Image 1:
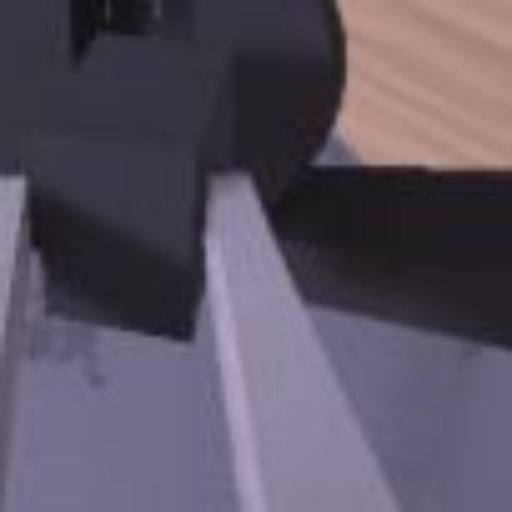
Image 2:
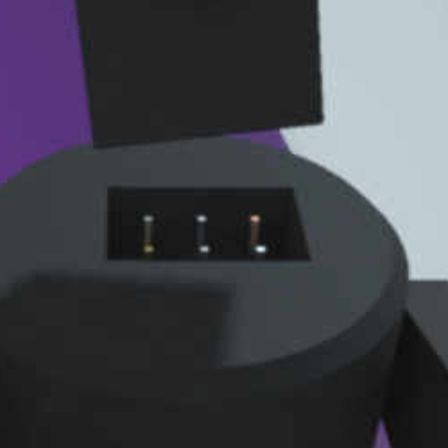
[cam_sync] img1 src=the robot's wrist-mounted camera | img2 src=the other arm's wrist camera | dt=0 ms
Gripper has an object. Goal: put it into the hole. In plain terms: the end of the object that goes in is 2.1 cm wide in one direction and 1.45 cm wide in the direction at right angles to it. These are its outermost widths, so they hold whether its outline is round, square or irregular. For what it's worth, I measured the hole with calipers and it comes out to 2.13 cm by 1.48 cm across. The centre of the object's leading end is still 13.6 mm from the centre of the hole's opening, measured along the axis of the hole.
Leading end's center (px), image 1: [166, 123]
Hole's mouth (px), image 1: [133, 65]
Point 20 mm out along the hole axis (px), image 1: [138, 146]
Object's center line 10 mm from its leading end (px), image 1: [142, 178]
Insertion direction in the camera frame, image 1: [-0.01, -0.42, 0.91]
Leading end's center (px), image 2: [203, 123]
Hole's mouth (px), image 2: [203, 222]
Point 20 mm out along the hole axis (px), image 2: [213, 47]
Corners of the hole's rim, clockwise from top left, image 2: [107, 186], [292, 187], [311, 261], [104, 261]
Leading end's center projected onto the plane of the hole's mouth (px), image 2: [197, 238]
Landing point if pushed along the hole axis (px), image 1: [161, 71]
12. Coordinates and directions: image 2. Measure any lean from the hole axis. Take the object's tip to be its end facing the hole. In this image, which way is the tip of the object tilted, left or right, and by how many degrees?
Right, 8 degrees
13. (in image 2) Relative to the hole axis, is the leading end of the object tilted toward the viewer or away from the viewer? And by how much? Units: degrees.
16 degrees toward
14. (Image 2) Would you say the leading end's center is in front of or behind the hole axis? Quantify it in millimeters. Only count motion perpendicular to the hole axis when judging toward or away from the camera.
3.3 mm in front
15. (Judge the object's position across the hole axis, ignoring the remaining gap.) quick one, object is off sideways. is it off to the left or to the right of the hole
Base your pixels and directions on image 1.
to the right
